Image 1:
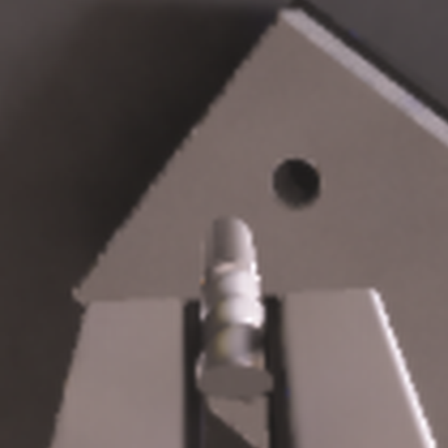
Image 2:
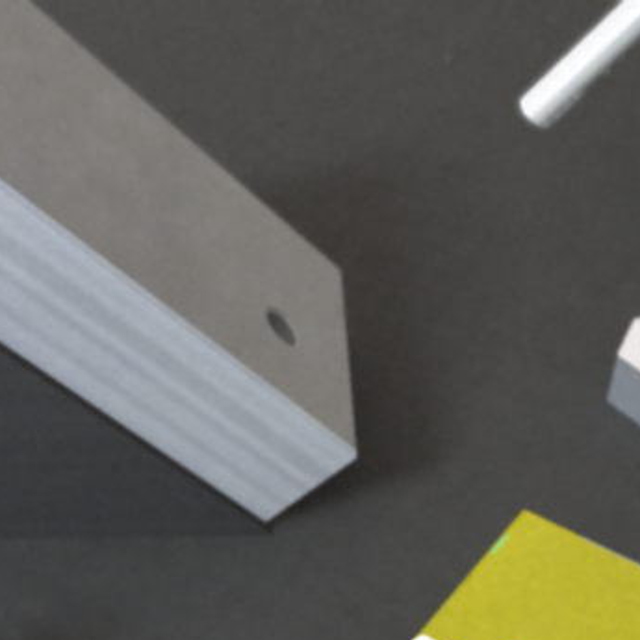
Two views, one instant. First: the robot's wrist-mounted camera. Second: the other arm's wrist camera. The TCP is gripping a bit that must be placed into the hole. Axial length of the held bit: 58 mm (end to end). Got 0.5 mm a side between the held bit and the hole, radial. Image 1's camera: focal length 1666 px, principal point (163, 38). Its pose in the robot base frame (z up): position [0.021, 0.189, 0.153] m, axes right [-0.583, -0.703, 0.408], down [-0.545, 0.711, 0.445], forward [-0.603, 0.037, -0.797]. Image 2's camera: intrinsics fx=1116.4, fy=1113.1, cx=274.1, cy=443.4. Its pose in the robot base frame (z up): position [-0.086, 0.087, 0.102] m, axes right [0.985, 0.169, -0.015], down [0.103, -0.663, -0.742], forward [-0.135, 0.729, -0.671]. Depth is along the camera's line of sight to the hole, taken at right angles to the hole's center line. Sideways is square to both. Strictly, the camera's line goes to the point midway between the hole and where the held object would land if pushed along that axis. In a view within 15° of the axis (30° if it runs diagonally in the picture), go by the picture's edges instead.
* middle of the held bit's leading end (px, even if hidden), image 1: (227, 239)
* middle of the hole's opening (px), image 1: (295, 182)
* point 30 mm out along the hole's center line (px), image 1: (251, 215)
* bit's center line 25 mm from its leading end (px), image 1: (229, 283)
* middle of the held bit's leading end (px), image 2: (532, 115)
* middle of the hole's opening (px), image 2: (283, 326)
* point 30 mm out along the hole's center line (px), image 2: (477, 168)
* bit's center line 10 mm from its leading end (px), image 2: (604, 47)
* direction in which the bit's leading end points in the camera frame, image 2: [-0.60, 0.51, 0.62]
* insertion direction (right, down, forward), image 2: [-0.70, 0.53, 0.47]
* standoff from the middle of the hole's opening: 37.8 mm
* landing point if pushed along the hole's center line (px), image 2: (283, 320)
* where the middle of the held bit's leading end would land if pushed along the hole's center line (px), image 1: (287, 192)

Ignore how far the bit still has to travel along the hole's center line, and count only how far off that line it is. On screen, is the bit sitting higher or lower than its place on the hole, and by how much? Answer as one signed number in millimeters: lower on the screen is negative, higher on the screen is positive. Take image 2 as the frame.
+0.7 mm

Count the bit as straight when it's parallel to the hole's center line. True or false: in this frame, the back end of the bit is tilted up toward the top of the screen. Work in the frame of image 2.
True

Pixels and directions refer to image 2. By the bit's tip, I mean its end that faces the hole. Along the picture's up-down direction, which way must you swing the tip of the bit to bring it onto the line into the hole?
Upward

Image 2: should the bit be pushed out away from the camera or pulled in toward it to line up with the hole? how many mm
pulled in toward the camera, 1.3 mm

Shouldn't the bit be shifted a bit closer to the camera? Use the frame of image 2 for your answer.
Yes

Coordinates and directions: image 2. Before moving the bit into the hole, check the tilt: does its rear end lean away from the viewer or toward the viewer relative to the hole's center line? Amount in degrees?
10° toward
